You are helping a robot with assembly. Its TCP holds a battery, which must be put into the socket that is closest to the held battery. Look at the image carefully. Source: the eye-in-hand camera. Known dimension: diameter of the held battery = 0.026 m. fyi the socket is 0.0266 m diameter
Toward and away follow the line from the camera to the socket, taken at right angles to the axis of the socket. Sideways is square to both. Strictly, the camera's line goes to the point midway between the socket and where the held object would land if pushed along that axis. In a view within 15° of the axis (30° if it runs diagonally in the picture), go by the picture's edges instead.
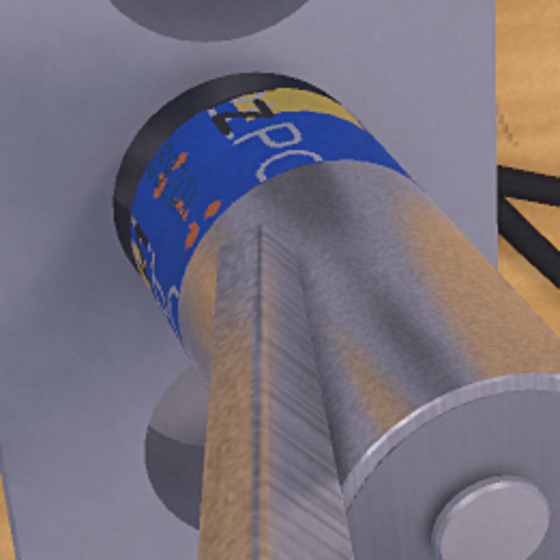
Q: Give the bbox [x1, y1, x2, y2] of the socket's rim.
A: [113, 72, 371, 310]

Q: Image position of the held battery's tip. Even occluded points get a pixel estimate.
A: x=255, y=207

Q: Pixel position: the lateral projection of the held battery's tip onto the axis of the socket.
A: x=253, y=216

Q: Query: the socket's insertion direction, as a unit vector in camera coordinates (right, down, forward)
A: [-0.11, -0.47, 0.88]

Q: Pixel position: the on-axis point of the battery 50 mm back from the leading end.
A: x=486, y=522

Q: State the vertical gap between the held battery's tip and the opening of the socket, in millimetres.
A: 5 mm

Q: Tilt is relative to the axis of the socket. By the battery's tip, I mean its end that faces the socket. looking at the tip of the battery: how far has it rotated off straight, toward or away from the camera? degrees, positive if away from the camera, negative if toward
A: -5.8°

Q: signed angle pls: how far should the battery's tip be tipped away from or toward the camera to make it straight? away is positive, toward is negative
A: +5.8°

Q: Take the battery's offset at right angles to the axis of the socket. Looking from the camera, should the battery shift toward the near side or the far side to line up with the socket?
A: Far side

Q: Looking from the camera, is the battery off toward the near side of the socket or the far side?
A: Near side

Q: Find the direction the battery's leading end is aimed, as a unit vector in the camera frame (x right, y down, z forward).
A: [-0.23, -0.50, 0.84]

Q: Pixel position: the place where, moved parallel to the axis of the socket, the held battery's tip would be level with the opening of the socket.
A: x=244, y=187

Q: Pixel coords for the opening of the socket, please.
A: x=243, y=195
